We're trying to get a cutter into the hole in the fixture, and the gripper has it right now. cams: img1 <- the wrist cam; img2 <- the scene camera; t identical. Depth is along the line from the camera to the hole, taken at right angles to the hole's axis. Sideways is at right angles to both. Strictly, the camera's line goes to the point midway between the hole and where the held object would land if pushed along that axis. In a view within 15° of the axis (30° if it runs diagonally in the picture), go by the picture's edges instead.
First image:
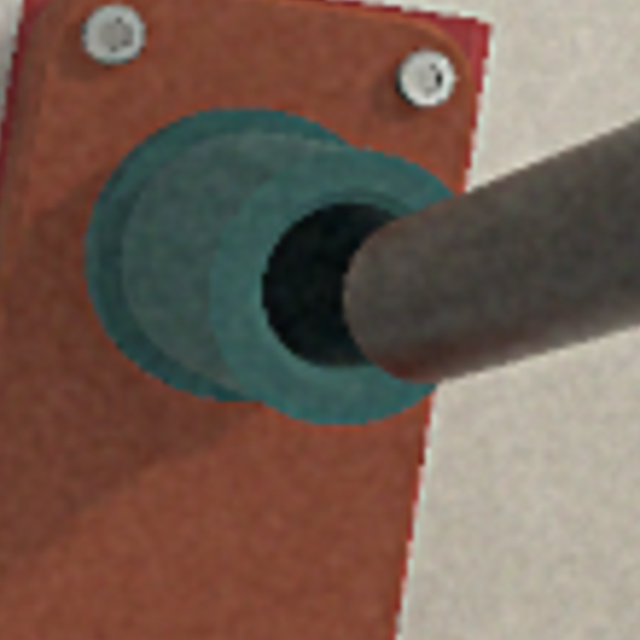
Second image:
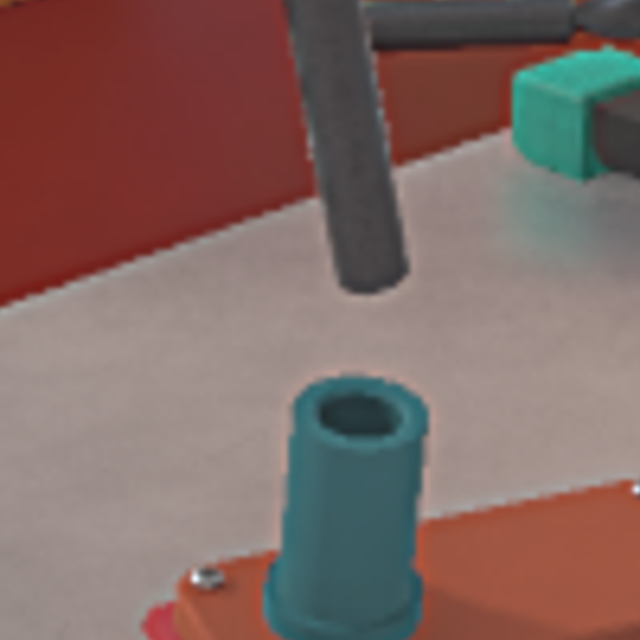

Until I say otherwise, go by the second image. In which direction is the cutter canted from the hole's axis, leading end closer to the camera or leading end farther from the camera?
farther
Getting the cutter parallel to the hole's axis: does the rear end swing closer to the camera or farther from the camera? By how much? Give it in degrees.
farther, 3°
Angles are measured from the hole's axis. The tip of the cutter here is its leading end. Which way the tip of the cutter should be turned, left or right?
It should be turned to the left.
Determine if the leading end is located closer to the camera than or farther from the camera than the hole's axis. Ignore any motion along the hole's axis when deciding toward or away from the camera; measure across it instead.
closer
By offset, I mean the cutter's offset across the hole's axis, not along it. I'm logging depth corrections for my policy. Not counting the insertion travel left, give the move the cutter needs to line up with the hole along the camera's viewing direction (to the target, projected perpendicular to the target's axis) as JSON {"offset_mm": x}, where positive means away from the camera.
{"offset_mm": 2.5}
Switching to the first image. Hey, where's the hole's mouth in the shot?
(351, 287)
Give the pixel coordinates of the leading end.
(421, 301)
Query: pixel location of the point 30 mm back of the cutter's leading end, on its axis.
(611, 234)
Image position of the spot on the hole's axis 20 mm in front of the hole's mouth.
(429, 312)
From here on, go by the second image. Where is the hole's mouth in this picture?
(360, 412)
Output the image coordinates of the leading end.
(373, 278)
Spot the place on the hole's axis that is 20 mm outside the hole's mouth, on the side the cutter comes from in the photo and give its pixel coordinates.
(371, 299)
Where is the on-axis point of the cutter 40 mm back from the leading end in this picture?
(331, 50)
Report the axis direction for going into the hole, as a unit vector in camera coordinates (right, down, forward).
[-0.13, 0.90, 0.42]
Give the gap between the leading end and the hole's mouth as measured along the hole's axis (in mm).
25.2 mm
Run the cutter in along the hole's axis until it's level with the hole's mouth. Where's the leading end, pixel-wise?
(360, 421)
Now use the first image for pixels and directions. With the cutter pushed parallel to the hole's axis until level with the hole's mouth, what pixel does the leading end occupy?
(322, 270)
